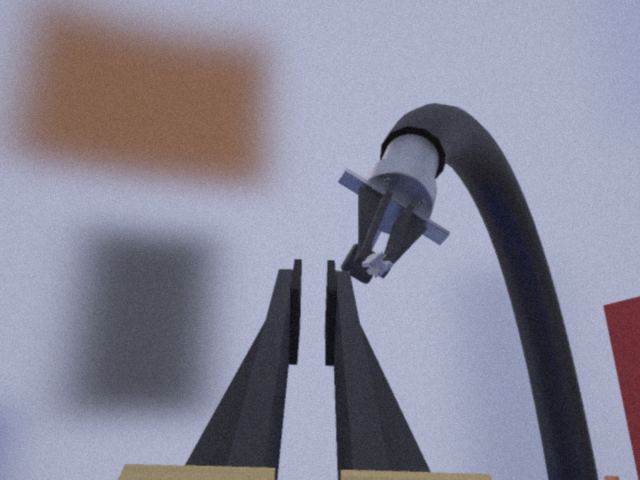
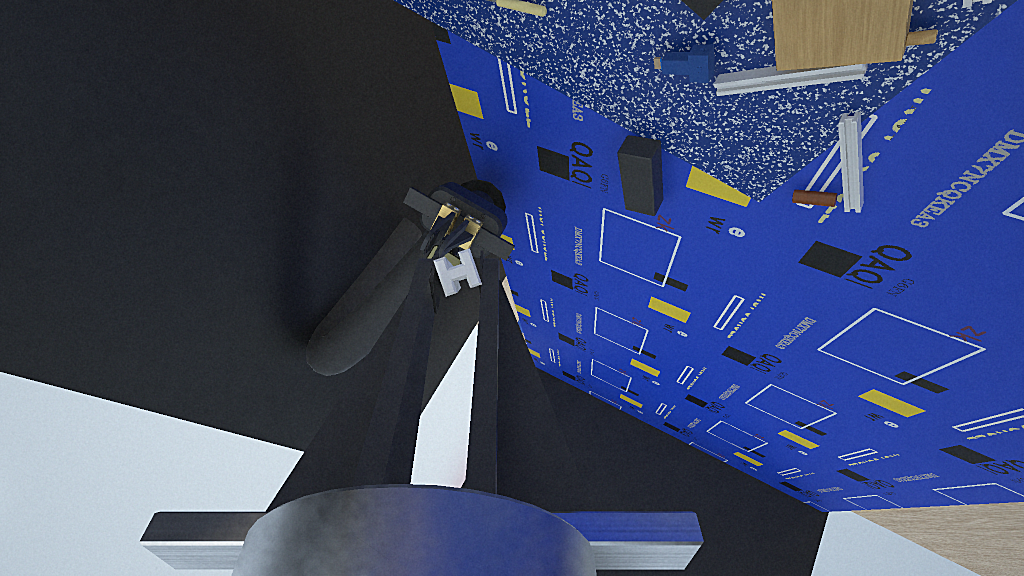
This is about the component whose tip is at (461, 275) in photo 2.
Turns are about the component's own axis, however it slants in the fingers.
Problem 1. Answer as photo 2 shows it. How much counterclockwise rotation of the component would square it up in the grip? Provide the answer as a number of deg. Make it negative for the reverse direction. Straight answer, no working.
-18.9
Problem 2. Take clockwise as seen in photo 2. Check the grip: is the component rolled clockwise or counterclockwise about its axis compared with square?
counterclockwise
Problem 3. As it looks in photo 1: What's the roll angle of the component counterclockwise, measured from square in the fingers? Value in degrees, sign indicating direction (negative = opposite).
-18.9
